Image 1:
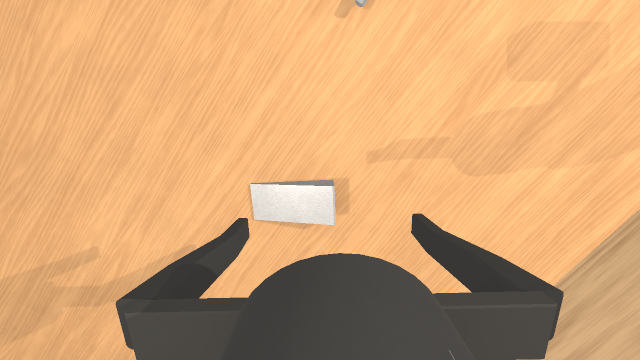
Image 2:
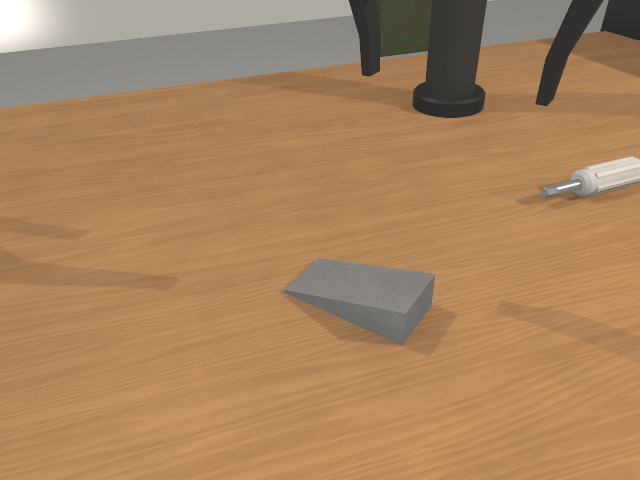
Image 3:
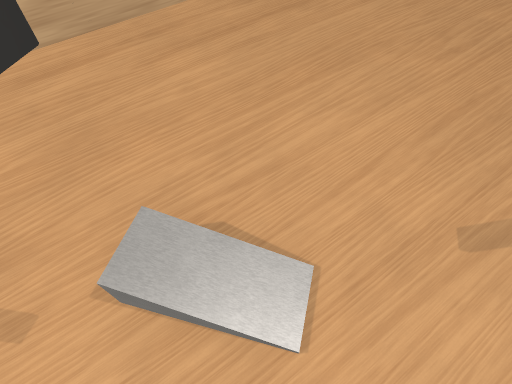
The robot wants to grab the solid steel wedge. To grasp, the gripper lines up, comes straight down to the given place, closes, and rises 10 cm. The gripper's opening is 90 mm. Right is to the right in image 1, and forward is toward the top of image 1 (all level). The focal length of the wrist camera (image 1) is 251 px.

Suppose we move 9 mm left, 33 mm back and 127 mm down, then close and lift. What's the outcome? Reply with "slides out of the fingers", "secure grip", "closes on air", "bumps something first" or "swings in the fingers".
slides out of the fingers

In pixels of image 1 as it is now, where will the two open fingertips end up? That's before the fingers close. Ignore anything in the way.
(275, 205) and (358, 203)

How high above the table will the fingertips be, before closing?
18 mm

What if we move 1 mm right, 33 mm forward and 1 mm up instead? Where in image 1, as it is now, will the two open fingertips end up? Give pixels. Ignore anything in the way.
(246, 170) and (420, 166)

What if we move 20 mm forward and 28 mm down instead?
(258, 180) and (398, 176)

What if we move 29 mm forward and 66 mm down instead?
(269, 158) and (385, 154)

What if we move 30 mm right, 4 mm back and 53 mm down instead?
(308, 203) and (426, 200)

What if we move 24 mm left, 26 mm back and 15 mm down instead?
(220, 255) and (361, 251)

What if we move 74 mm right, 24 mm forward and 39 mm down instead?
(370, 171) and (503, 168)

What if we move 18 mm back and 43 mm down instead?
(266, 225) and (388, 222)

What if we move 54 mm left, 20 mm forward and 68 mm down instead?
(202, 168) and (315, 165)
